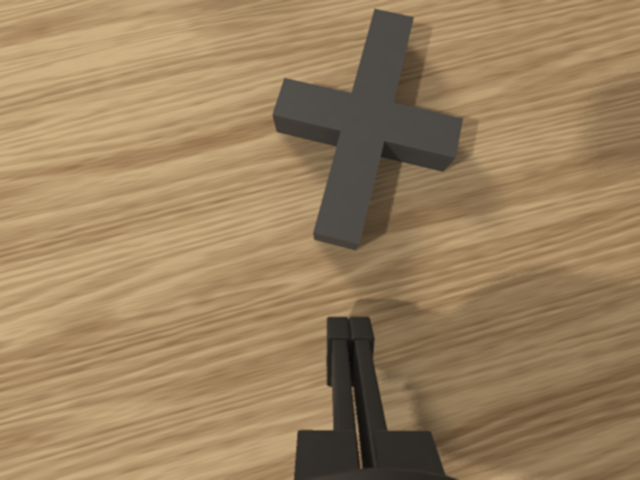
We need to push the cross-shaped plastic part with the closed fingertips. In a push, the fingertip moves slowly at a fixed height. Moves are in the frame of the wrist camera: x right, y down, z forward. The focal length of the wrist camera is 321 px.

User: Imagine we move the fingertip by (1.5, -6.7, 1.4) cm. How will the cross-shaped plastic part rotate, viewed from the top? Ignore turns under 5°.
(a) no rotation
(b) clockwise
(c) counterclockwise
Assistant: a

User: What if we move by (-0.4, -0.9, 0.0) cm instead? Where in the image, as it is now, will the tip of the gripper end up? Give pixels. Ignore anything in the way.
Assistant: (339, 321)

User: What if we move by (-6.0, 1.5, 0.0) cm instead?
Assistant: (215, 373)

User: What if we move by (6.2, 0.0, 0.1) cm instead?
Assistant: (483, 339)
